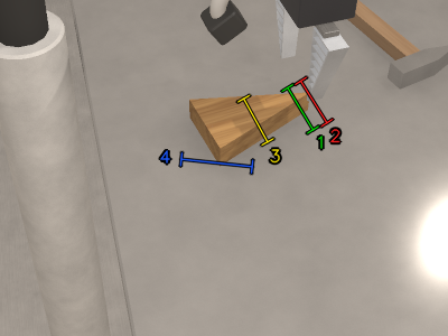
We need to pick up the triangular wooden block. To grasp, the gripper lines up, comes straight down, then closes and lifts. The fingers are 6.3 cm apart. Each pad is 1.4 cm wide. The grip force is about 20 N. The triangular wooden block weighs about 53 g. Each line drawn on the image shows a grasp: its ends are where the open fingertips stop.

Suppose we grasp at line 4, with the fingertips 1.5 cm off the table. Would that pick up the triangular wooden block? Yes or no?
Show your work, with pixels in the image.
Open fingertips: (181, 159) and (252, 166)
Way in: clear.
Between the pads: nothing. They close 0.4 cm to the side of it.
Answer: No
